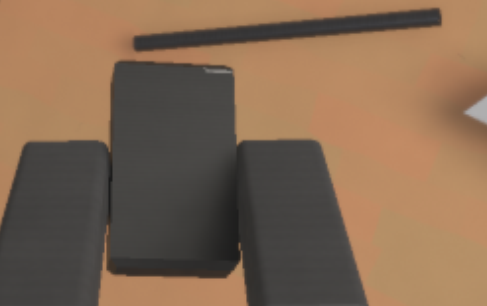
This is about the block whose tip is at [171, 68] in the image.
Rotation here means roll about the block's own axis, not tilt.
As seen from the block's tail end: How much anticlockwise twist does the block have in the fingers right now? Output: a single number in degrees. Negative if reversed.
-8
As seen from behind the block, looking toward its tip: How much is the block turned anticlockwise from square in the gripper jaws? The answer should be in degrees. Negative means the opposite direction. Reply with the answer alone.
-8
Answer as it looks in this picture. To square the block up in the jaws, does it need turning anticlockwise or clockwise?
Anticlockwise
